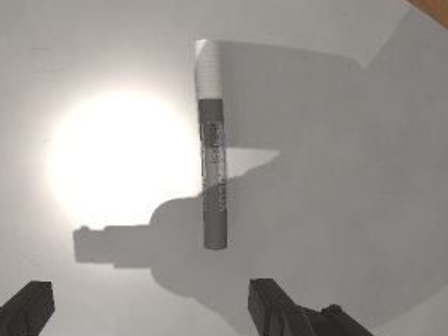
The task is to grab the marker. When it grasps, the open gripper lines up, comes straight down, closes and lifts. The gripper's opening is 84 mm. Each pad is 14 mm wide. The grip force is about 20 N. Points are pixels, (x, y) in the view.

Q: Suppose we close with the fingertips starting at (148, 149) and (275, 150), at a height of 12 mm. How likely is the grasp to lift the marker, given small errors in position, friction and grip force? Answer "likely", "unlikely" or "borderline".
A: borderline
